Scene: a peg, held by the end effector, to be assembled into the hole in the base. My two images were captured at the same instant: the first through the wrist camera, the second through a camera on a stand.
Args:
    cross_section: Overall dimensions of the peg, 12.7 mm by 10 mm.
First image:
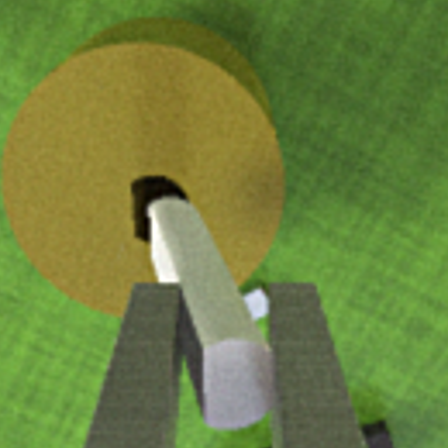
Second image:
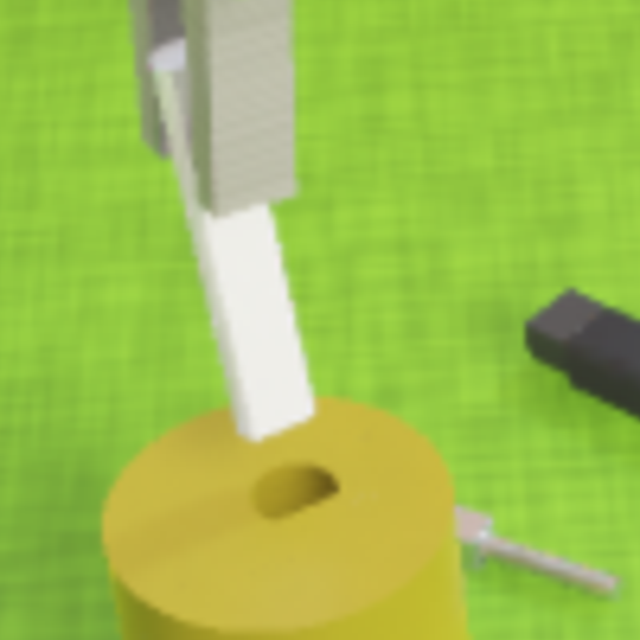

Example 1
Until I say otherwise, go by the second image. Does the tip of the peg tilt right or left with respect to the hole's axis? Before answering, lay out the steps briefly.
Tip at x=275, y=417
30 mm back along its center line: x=238, y=257
If it were straight, that would be at x=254, y=270
The difference has a component of 14.1 px left
At about 6.39 px/mm, that's 14.1 / 6.39 = 2.2 mm
Its back end leans asin(2.2 / 30) = 4° that way, so its tip points right
Answer: right

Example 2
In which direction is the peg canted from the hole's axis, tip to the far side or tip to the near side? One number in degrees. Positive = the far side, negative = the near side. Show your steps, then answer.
Tip at x=275, y=417
30 mm back along its center line: x=238, y=257
If it were straight, that would be at x=254, y=270
The difference has a component of 18.1 px to the far side
At about 3.87 px/mm, that's 18.1 / 3.87 = 4.7 mm
Its back end leans asin(4.7 / 30) = 9° that way, so its tip points to the near side
Answer: -9

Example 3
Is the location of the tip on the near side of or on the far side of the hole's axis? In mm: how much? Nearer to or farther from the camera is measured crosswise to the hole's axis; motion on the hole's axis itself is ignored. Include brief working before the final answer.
The second image: tip at x=275, y=417, hole at x=294, y=492
The first image: tip at x=170, y=230, hole at x=154, y=209
Let g be the gap along the axis, d the offset away from the second image's camera, and s the offset to the right in the second image
s ≈ -1.3 mm
In the second image it looks 12.2 mm out along the axis: 0.76 g + 0.65 d = 12.2
In the first image it looks 3.7 mm across the axis (right is positive): 0.99 d - 0.12 s = 3.7
Solving: g = 13.0 mm, d = 3.6 mm
Answer: 3.6 mm to the far side
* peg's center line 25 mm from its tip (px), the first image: x=188, y=274
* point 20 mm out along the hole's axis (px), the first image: x=147, y=241
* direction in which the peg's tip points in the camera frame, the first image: [-0.17, -0.40, 0.90]
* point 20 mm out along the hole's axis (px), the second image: x=280, y=397
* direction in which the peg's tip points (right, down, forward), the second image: [0.19, 0.87, 0.45]
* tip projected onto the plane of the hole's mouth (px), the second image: x=284, y=479
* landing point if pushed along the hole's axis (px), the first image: x=173, y=210

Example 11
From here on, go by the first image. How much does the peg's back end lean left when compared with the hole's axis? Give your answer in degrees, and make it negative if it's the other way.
-10

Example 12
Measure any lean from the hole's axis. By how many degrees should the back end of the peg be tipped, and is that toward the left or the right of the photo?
10°, toward the left.
